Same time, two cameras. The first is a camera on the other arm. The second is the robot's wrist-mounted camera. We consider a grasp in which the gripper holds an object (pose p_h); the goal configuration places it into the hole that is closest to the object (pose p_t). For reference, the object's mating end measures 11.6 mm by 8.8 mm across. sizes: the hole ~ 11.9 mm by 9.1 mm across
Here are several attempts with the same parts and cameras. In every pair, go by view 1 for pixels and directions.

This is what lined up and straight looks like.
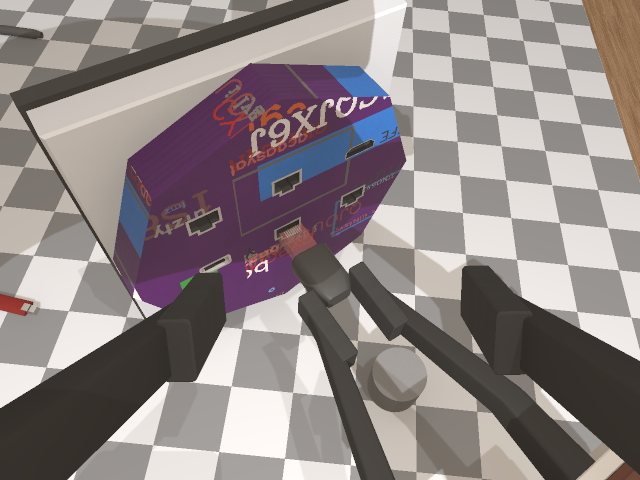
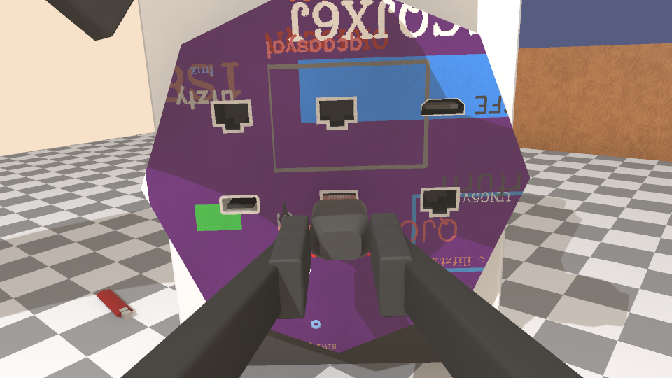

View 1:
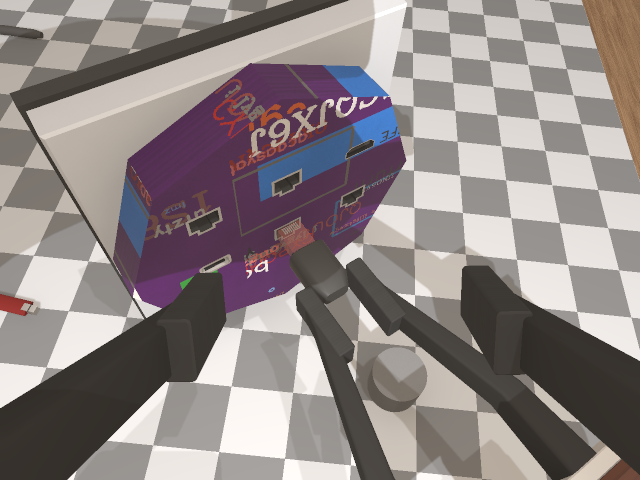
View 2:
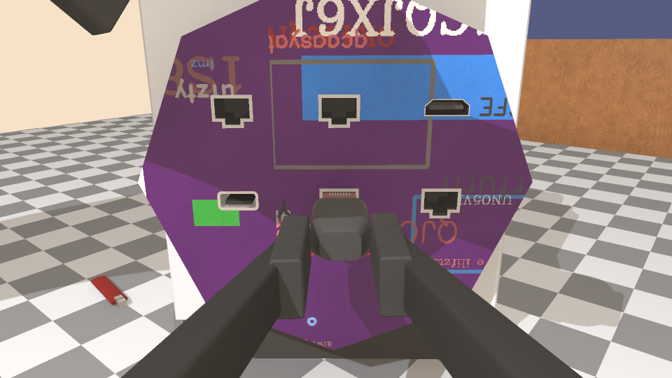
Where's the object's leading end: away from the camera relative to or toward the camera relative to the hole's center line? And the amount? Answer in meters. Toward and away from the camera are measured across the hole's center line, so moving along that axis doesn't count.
0.0000 m
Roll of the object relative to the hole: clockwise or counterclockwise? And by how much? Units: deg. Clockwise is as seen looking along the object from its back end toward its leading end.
0°
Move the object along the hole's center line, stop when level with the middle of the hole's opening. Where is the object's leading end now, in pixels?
[288, 228]
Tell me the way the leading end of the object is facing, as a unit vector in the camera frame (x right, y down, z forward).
[-0.56, -0.72, 0.42]

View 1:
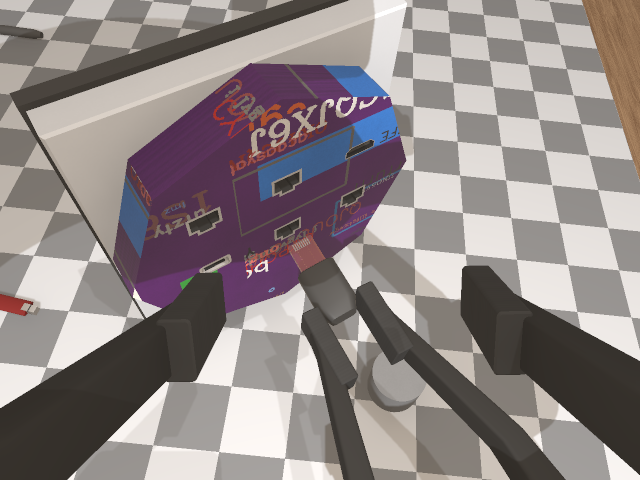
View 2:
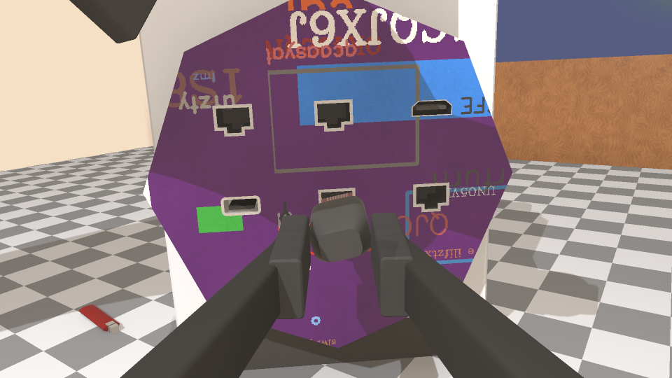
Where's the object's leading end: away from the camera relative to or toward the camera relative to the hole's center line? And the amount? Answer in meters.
Toward, 0.0014 m
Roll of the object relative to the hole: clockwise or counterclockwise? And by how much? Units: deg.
Counterclockwise, 12°
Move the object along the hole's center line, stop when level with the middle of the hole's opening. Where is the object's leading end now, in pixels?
[287, 227]
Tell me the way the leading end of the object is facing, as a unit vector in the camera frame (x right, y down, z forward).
[-0.49, -0.77, 0.41]
